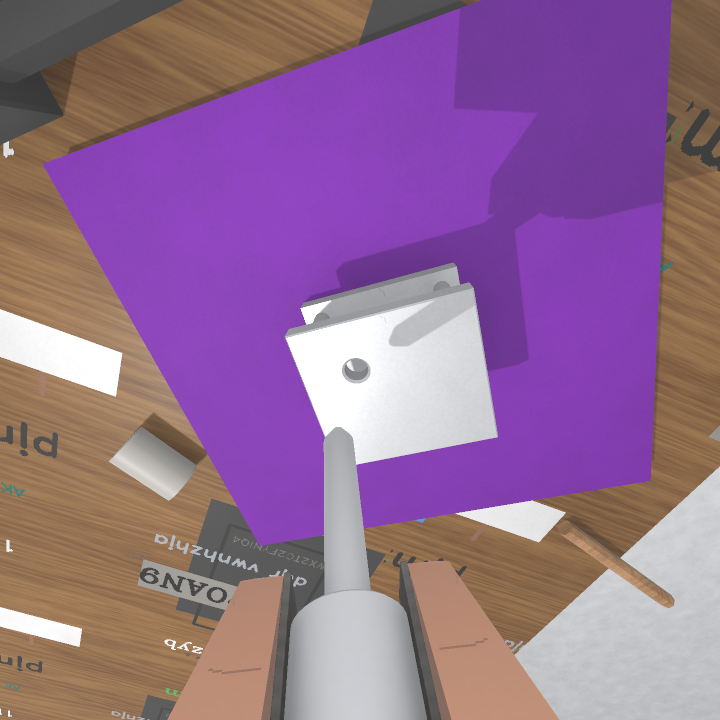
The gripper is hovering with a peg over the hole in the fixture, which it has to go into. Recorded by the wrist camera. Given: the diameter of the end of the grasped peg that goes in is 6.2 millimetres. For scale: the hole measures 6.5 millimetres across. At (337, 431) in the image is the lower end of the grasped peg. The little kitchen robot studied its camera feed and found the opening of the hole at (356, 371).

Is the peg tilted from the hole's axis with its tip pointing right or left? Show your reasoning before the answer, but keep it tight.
Tip at (337, 431)
30 mm back along its center line: (345, 552)
If it were straight, that would be at (318, 554)
The difference has a component of 25.9 px right
At about 6.75 px/mm, that's 25.9 / 6.75 = 3.8 mm
Its back end leans asin(3.8 / 30) = 7° that way, so its tip points left
=> left

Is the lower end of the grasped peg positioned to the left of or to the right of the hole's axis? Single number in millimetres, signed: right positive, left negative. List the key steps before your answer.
Tip at (337, 431), hole at (356, 371)
Gap along the axis ≈ 24.2 mm
Pushed straight in, it lands at (346, 378)
Its miss has a component of 8.9 px left
Scale that way ≈ 3.68 px/mm
Offset = 8.9 / 3.68 = 2.4 mm
=> -2.4

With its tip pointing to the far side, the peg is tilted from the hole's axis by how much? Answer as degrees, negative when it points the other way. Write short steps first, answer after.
If it were straight, the peg would be seen about 37° from end-on
It's seen about 36° from end-on
Its back end leans 37 - 36 = 1° to the near side, so its tip points to the far side
=> 1

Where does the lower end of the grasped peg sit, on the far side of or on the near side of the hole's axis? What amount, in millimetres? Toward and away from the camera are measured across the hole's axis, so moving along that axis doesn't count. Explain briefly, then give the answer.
Tip at (337, 431), hole at (356, 371)
Gap along the axis ≈ 24.2 mm
Pushed straight in, it lands at (346, 378)
Its miss has a component of 8.4 px to the far side
Scale that way ≈ 3.24 px/mm
Offset = 8.4 / 3.24 = 2.6 mm
=> far side, 2.6 mm

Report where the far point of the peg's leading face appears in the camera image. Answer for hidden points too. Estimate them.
(337, 436)

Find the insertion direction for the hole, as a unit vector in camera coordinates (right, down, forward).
[0.04, -0.44, 0.90]

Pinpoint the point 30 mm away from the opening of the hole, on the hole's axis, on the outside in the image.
(348, 440)

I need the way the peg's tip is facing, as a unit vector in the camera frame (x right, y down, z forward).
[-0.09, -0.43, 0.90]

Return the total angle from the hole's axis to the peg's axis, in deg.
8 degrees
